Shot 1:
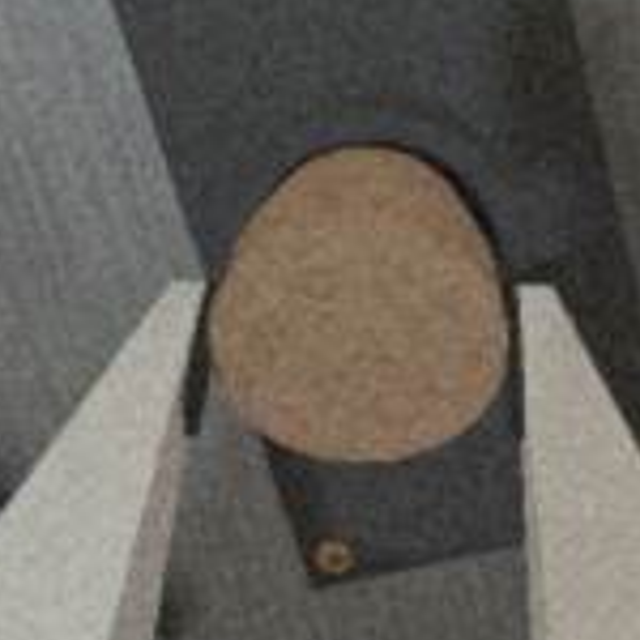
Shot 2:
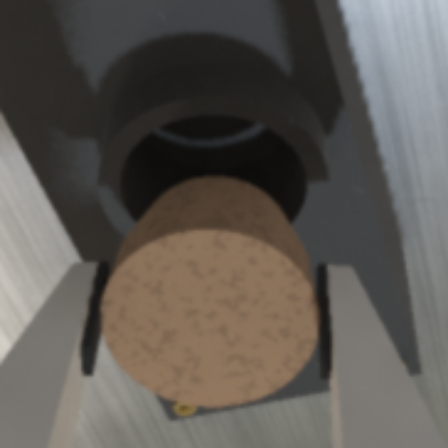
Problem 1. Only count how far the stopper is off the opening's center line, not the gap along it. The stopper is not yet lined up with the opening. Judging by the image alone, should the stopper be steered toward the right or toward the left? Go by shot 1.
Toward the right
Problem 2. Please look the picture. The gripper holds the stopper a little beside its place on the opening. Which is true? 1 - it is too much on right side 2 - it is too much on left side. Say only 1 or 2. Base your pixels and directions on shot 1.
2
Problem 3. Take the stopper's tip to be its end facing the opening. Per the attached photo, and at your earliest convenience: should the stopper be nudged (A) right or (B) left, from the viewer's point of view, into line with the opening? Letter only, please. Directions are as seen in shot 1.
A
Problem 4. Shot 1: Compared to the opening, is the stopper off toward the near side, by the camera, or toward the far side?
Toward the near side, 6 mm.
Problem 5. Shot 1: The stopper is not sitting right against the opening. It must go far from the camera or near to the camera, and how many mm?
Far from the camera, by 6 mm.
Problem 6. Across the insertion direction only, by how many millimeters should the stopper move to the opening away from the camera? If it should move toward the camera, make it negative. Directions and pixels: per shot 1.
+6 mm
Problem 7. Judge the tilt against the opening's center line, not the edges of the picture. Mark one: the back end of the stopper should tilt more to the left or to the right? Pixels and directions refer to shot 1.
left
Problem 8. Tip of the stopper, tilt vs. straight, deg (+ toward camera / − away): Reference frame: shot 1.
11.5°
